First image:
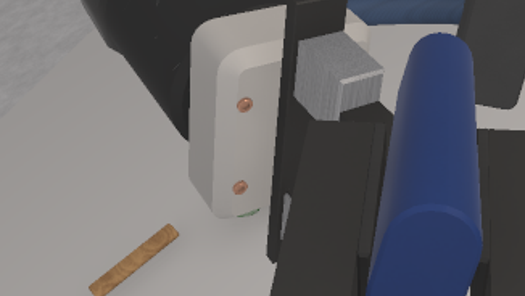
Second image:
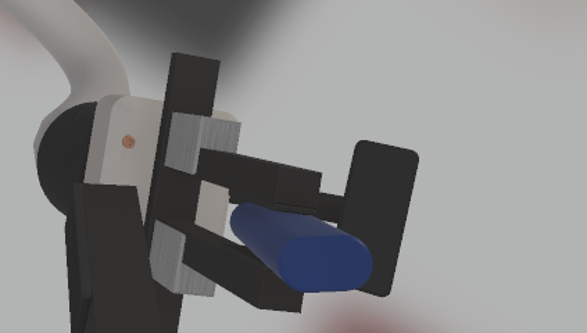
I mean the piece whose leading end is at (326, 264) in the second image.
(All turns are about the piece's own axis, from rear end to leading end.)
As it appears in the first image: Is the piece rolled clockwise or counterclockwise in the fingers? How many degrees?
13° clockwise
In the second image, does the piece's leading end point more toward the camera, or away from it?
toward
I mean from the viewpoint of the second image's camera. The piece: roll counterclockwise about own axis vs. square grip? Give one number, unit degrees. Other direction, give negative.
+13
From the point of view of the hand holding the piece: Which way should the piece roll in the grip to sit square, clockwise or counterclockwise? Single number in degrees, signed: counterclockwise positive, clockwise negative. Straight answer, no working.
+13
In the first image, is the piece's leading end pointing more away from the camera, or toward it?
away
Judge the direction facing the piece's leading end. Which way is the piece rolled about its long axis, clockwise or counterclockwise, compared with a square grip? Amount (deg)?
13° counterclockwise
